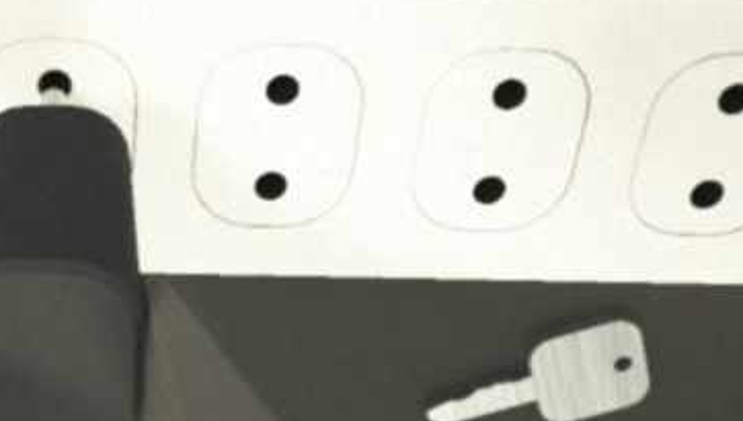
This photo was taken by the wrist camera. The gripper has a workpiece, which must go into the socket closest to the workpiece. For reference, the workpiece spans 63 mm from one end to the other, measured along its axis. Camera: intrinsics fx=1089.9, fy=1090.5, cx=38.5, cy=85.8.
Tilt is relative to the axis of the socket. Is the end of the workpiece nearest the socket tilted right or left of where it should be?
right
